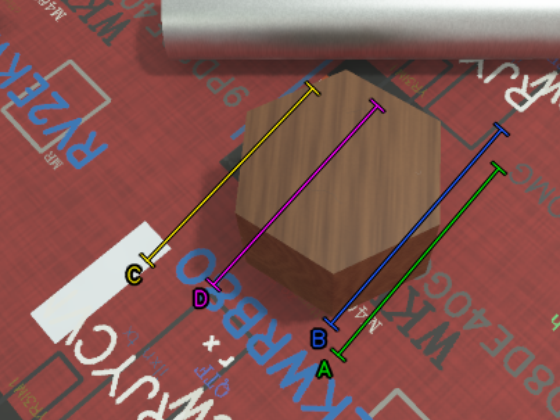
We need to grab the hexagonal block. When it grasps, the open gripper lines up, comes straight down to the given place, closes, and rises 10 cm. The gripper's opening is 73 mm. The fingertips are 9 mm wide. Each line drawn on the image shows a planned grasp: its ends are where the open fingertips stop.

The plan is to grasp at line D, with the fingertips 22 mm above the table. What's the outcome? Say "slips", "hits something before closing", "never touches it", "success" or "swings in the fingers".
success
